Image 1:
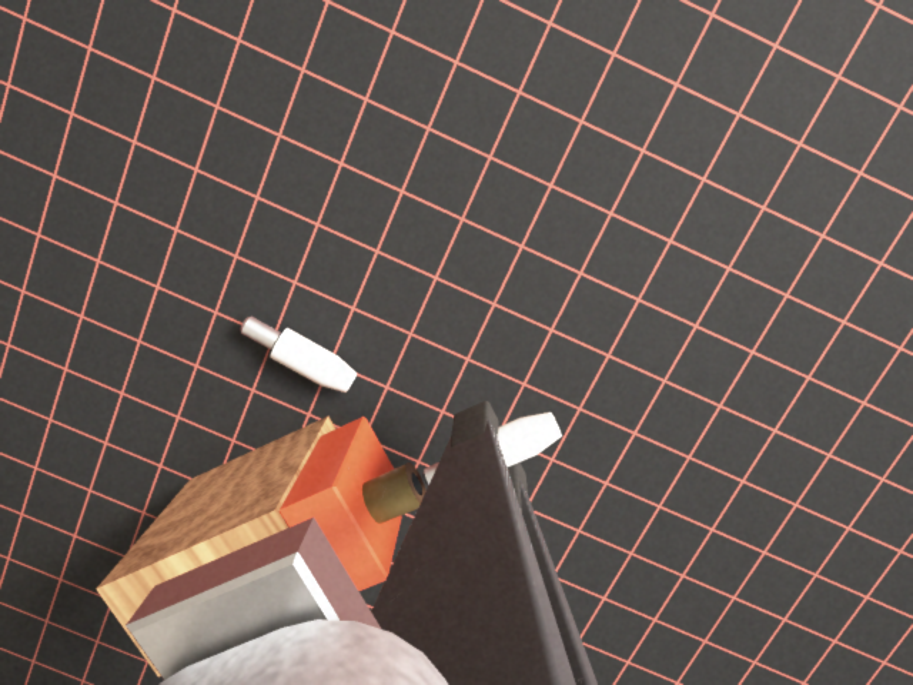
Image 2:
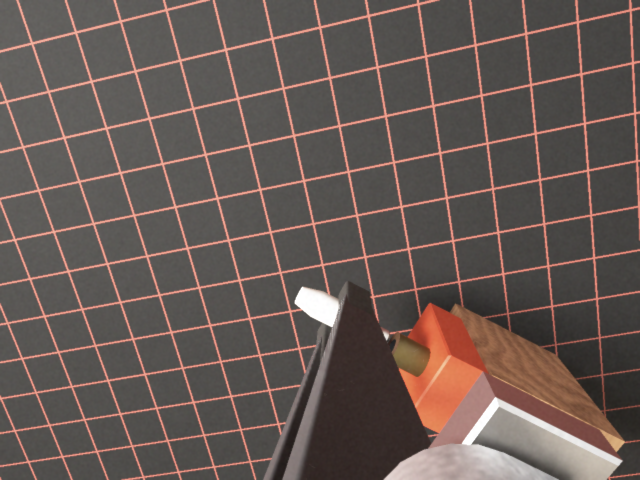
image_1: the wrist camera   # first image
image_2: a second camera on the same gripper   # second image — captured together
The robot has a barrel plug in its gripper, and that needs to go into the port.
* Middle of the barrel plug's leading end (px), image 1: (426, 480)
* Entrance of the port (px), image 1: (416, 484)
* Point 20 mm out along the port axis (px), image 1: (491, 451)
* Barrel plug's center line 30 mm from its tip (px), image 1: (539, 431)
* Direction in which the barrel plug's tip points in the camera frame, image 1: [-0.89, 0.41, 0.17]
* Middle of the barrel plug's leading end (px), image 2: (387, 339)
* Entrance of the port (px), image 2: (391, 347)
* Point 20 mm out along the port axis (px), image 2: (339, 321)
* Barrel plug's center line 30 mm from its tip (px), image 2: (310, 300)
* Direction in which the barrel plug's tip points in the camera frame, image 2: [0.89, 0.45, 0.08]
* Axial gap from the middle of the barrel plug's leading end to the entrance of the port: 1.9 mm
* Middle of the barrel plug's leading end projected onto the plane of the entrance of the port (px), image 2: (392, 341)
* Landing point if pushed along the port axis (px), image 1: (419, 483)
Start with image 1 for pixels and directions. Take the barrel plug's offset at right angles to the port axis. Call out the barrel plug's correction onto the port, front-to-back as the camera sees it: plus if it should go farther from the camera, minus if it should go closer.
-2.5 mm
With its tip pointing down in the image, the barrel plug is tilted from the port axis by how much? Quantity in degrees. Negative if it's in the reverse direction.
0.0
